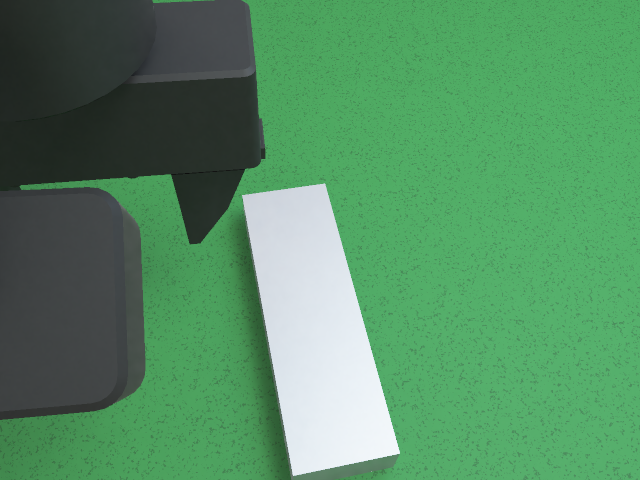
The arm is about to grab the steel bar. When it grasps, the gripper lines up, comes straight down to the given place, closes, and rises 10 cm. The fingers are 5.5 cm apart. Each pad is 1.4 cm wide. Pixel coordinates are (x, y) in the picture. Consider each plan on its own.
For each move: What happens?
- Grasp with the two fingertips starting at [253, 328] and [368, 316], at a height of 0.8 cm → It's held firmly, and lifts cleanly.
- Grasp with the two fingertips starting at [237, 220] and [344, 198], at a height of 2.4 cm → The fingers miss it, and close on air.
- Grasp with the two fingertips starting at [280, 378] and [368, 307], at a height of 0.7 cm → A finger hits the steel bar on the way in.
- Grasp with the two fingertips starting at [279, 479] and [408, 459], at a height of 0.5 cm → It swings in the fingers, since they grip too far from its center of mass.
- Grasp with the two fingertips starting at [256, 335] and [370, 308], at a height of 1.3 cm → It's held firmly, and lifts cleanly.
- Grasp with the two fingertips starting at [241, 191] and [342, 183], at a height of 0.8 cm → The fingers miss it, and close on air.
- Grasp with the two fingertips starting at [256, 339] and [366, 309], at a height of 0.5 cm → It's held firmly, and lifts cleanly.
